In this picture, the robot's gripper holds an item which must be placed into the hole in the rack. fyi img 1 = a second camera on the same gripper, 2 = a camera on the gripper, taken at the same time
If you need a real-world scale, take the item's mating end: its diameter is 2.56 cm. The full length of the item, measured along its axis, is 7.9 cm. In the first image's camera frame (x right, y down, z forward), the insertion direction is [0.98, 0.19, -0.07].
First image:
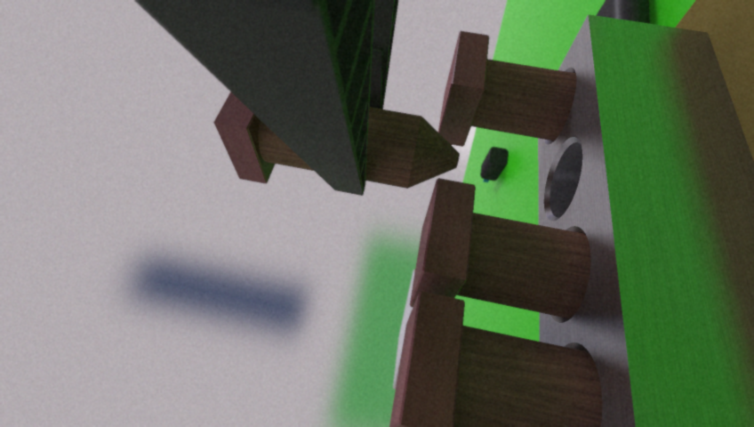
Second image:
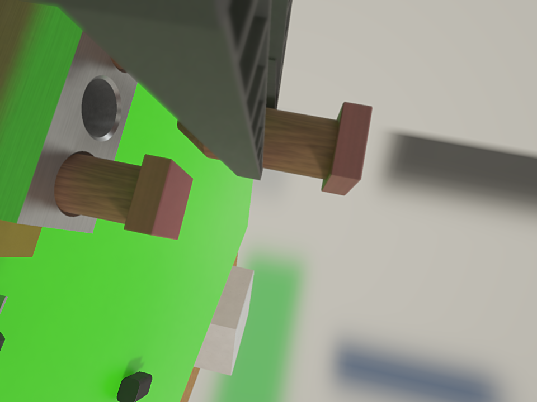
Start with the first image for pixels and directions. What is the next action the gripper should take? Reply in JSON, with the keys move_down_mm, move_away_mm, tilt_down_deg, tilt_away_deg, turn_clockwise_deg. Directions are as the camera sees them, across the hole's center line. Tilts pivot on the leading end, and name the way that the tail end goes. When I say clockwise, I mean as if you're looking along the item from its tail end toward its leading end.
{"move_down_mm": 0.0, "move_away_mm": 0.0, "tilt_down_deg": 0, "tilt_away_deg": 0, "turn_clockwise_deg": 0}
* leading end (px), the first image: [457, 160]
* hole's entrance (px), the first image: [561, 179]
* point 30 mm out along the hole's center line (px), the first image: [473, 163]
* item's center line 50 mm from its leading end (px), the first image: [319, 135]
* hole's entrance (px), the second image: [103, 109]
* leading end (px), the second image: [179, 123]
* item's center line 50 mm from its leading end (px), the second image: [290, 143]
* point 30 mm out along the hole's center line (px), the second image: [167, 120]
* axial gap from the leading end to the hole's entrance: 35.6 mm
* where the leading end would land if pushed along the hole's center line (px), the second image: [103, 109]
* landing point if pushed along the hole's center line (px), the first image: [561, 179]
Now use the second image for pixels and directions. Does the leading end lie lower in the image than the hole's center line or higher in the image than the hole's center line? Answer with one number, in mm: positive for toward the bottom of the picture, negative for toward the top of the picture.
0.0
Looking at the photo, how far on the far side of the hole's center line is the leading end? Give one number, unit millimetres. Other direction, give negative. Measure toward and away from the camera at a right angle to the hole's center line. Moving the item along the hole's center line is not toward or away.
0.0
